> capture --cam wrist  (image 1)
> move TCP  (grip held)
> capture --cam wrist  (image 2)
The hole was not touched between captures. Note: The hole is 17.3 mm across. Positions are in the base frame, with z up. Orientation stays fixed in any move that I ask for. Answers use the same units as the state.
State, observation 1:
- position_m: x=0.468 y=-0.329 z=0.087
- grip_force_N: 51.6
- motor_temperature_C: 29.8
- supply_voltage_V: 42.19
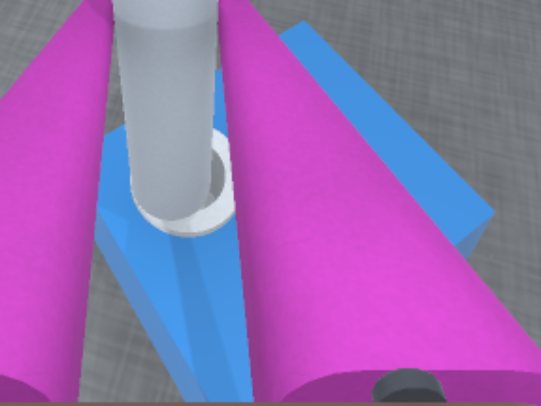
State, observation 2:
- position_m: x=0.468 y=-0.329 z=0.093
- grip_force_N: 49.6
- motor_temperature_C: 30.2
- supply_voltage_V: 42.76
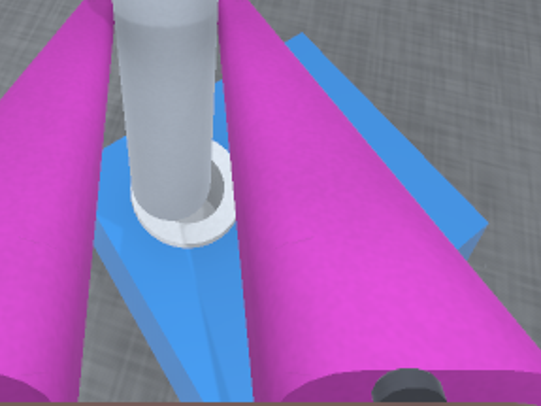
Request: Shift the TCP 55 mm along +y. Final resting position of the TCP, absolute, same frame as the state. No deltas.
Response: x=0.468 y=-0.274 z=0.093
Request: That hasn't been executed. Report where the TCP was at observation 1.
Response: x=0.468 y=-0.329 z=0.087
